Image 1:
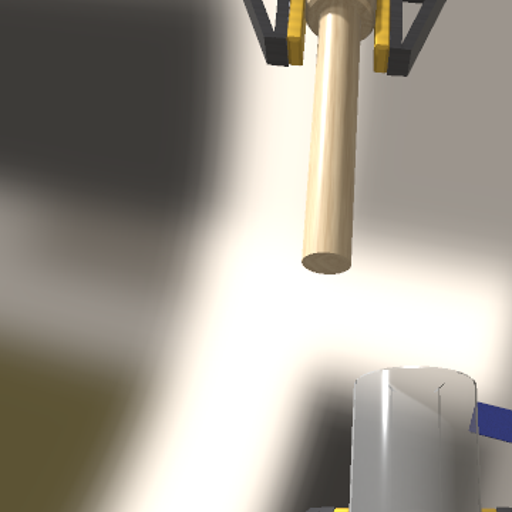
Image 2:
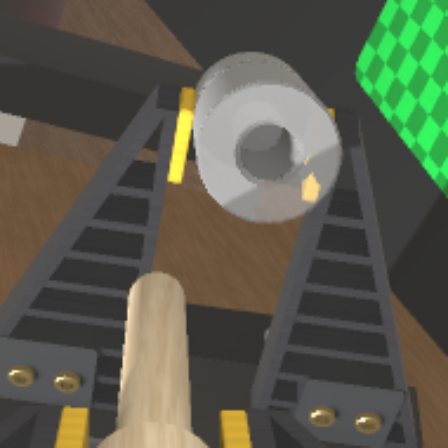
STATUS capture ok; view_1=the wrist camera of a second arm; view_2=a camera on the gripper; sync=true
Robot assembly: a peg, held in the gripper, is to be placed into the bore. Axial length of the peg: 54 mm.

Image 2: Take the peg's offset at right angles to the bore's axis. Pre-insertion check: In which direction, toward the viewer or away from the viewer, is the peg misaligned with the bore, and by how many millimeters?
Away from the viewer, 12.1 mm
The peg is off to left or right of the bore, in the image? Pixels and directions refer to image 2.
Left
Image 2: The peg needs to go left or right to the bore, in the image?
Right
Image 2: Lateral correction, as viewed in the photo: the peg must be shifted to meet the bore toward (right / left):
Right
